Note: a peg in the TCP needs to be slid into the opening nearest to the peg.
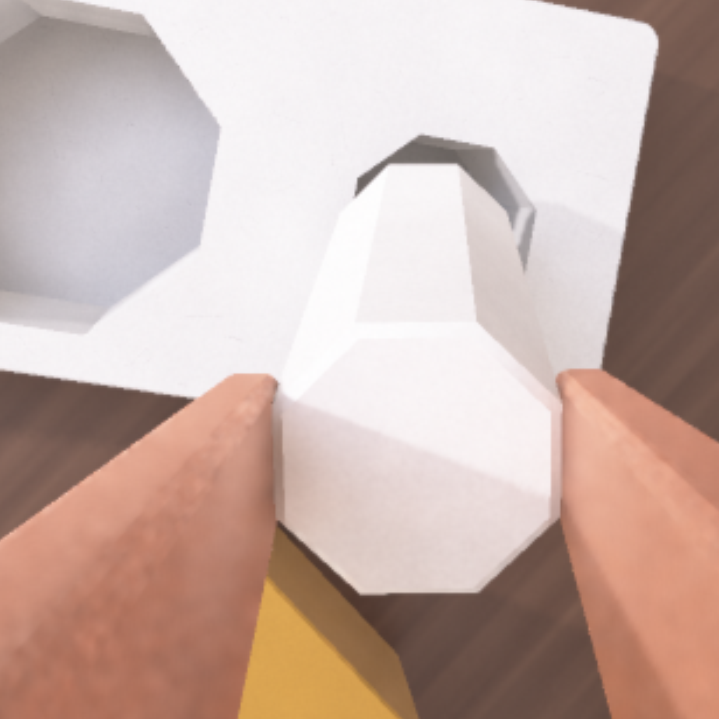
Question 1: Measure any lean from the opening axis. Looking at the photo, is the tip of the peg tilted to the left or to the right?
To the right.

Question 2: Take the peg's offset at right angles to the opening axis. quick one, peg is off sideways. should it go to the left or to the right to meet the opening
to the right

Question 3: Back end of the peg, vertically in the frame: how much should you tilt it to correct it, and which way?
10°, up

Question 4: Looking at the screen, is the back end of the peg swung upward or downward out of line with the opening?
downward

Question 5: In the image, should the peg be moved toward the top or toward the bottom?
Top
